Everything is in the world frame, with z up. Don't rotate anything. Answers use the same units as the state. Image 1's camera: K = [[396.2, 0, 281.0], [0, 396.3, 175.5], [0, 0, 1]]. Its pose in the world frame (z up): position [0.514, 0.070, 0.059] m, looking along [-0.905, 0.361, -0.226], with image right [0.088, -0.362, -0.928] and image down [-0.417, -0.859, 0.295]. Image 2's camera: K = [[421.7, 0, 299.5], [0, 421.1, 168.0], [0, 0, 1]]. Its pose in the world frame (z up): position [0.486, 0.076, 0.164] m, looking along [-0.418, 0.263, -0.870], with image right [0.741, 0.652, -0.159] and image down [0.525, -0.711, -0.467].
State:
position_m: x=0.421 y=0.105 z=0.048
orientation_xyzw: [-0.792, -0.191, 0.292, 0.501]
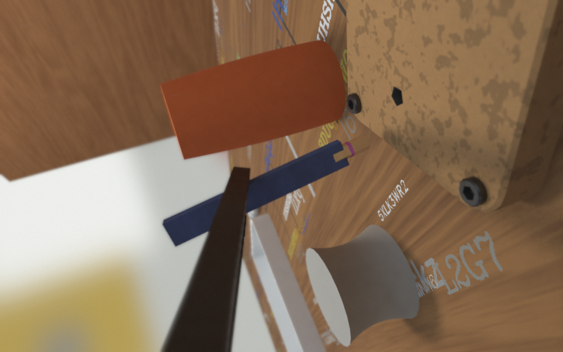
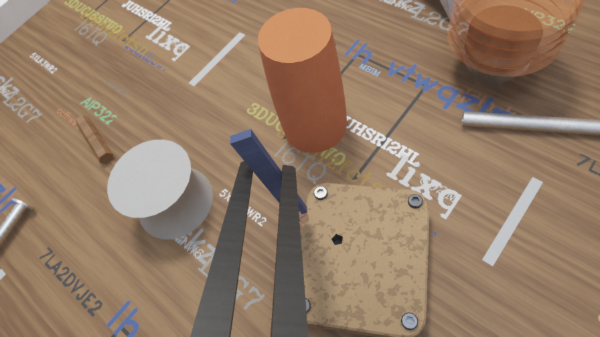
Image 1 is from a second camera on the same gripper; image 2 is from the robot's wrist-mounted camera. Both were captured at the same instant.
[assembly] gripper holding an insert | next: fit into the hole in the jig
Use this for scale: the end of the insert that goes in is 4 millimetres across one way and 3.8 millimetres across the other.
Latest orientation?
[-0.792, -0.191, 0.292, 0.501]
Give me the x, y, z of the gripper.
x=0.421 y=0.105 z=0.048
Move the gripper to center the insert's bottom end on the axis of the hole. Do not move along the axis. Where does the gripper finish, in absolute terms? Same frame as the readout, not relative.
x=0.435 y=0.107 z=0.048
